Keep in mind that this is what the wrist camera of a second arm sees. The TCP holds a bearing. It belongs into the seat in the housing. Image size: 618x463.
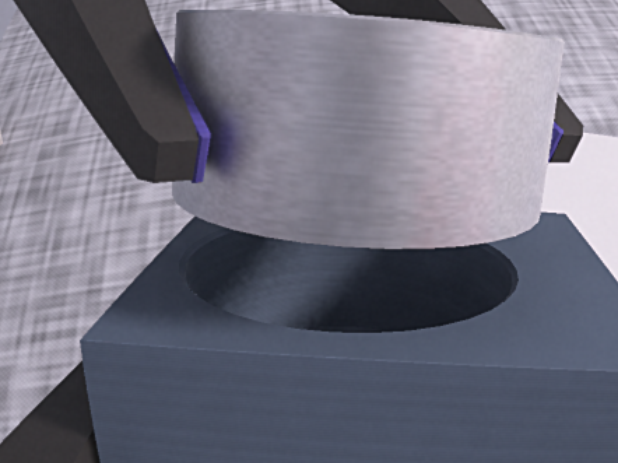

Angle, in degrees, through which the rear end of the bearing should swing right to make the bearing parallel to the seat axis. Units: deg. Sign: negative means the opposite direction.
-1.2

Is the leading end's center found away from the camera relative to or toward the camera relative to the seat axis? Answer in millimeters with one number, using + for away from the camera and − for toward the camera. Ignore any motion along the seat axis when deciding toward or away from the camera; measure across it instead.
-9.1

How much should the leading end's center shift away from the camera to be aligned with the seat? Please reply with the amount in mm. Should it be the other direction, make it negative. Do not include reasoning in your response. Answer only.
+9.1

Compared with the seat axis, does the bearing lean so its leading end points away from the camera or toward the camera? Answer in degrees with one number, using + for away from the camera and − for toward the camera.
-0.6
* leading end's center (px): [357, 190]
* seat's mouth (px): [349, 259]
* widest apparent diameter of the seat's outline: 327 px
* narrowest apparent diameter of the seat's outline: 115 px
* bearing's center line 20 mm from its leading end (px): [369, 31]
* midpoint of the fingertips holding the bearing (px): [405, 150]
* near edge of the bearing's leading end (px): [355, 247]
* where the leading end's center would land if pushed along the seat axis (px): [352, 282]
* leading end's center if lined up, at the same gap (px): [352, 174]
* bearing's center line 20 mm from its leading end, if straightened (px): [366, 31]
